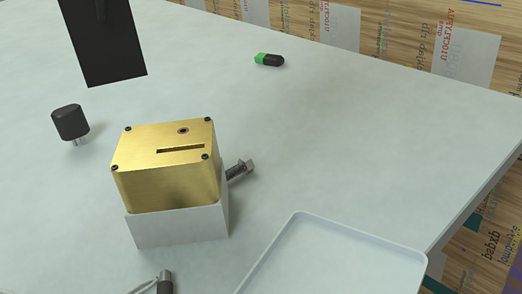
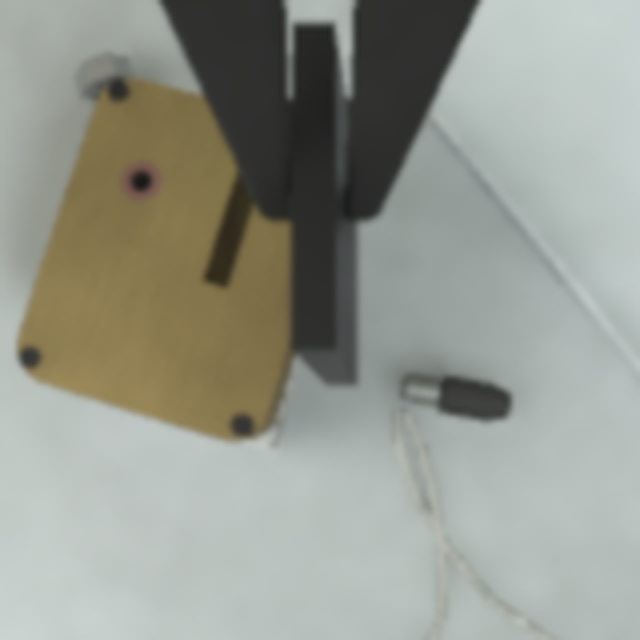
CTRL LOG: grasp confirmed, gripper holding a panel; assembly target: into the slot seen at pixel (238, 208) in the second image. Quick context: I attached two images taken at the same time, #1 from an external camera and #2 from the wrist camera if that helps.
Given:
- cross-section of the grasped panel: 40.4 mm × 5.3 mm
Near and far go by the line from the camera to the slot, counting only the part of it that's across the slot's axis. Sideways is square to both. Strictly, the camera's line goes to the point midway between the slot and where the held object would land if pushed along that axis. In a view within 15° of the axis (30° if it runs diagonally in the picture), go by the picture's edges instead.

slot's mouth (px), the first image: x=180, y=148
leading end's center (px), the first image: x=118, y=80
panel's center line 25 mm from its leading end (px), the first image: x=107, y=44
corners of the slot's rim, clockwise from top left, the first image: x=157, y=148, x=204, y=142, x=204, y=147, x=156, y=153
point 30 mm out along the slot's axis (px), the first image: x=172, y=119
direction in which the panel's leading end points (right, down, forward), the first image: [0.10, 0.85, 0.52]
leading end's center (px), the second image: x=343, y=270
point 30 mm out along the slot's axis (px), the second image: x=227, y=181
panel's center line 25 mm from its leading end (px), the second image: x=333, y=240
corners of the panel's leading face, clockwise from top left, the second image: x=328, y=160, x=357, y=159, x=358, y=385, x=328, y=386
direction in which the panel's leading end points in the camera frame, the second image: [0.08, 0.21, 0.97]
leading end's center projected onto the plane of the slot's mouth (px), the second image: x=339, y=322
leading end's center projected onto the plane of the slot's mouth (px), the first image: x=150, y=175

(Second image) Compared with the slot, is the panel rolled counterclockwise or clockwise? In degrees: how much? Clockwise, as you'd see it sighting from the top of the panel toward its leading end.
counterclockwise, 16 degrees

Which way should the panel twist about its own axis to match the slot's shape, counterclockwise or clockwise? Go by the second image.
clockwise

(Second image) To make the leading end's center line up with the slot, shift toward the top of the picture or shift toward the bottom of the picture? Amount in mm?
up, 30.2 mm

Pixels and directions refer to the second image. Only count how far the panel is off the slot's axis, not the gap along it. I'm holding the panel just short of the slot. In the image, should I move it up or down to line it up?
up

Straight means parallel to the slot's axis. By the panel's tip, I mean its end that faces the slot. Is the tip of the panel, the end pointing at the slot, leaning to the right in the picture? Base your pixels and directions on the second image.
Yes

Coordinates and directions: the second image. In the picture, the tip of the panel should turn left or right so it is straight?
left

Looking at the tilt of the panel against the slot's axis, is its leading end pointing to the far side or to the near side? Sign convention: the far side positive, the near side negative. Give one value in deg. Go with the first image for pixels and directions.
-4
